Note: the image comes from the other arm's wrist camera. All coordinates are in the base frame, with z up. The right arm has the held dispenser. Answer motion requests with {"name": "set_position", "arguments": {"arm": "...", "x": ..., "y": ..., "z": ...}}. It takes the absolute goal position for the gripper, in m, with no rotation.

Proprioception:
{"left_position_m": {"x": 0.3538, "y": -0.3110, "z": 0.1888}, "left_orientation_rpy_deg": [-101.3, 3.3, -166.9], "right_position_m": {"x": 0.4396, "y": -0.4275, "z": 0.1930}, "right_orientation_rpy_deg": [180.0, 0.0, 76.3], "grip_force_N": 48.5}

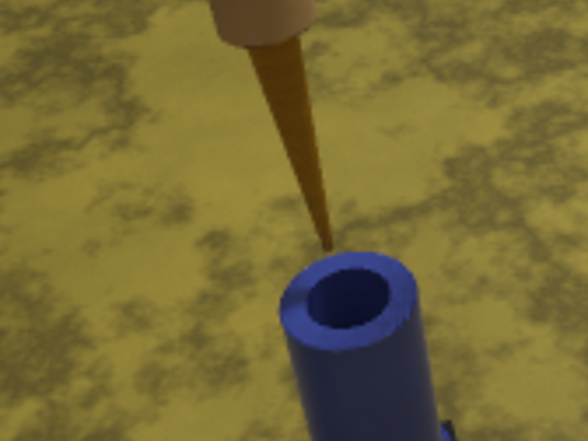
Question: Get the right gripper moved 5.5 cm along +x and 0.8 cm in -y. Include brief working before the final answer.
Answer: Now at {"x": 0.4396, "y": -0.4275, "z": 0.1930}
Move by {"x": 0.0550, "y": -0.0080, "z": 0.0000}
x: 0.4396 + 0.0550 = 0.4946
y: -0.4275 - 0.0080 = -0.4355
z: 0.1930 + 0.0000 = 0.1930
So: {"name": "set_position", "arguments": {"arm": "right", "x": 0.4946, "y": -0.4355, "z": 0.1930}}

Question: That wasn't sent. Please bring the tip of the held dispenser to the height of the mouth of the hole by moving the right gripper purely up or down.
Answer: {"name": "set_position", "arguments": {"arm": "right", "x": 0.4396, "y": -0.4275, "z": 0.1835}}
